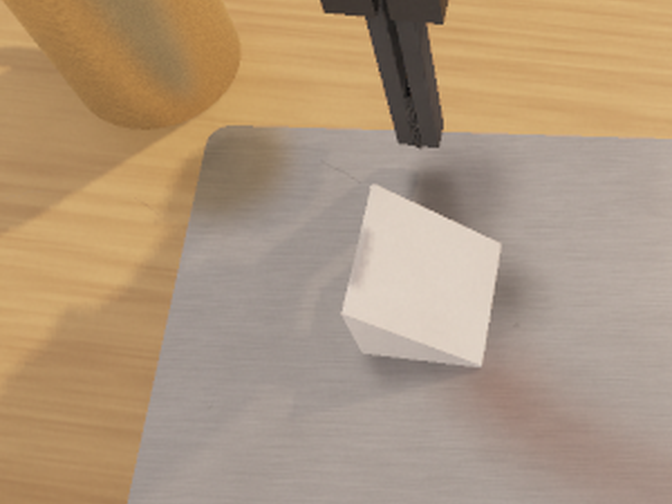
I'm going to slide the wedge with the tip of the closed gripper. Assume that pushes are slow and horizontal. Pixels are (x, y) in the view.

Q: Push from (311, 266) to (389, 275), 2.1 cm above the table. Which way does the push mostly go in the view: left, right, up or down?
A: right

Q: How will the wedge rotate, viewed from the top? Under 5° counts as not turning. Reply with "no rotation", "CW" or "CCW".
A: no rotation
